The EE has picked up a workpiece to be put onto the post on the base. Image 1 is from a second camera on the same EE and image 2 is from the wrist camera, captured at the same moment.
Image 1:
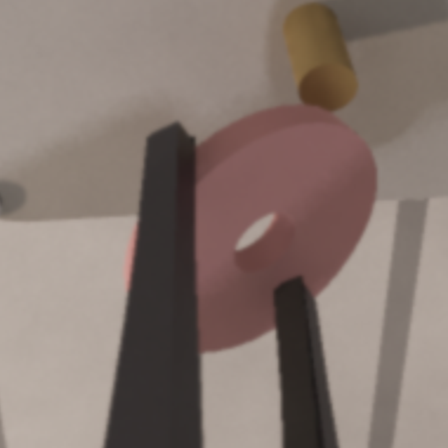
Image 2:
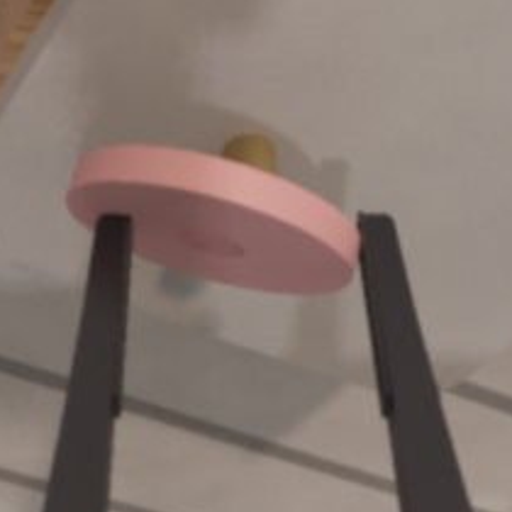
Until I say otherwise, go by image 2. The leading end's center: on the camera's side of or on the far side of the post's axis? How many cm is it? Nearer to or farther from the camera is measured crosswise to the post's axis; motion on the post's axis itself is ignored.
Camera's side, 1.62 cm
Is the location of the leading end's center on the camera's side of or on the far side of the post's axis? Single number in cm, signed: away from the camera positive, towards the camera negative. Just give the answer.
-1.62
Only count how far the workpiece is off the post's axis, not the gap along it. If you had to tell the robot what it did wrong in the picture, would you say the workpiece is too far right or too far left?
I'd say it's too far left.
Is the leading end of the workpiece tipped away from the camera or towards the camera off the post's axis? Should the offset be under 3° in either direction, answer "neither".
Towards
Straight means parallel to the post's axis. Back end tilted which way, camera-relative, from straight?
Away from the camera.
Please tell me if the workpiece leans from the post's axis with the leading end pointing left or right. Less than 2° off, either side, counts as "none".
Right
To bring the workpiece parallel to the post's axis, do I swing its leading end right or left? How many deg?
Left, 16°
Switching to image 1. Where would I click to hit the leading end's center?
(245, 221)
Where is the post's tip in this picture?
(328, 88)
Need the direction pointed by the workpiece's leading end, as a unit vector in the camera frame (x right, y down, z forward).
[-0.53, -0.51, 0.68]
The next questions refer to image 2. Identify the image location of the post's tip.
(252, 229)
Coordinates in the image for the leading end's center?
(216, 207)
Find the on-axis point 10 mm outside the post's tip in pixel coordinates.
(254, 289)
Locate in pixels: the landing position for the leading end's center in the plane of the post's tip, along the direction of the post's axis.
(216, 145)
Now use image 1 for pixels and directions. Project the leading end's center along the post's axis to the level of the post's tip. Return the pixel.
(236, 168)
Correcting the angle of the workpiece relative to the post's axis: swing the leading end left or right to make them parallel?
Right
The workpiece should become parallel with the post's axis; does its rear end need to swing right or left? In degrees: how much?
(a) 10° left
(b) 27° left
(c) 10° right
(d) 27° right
b
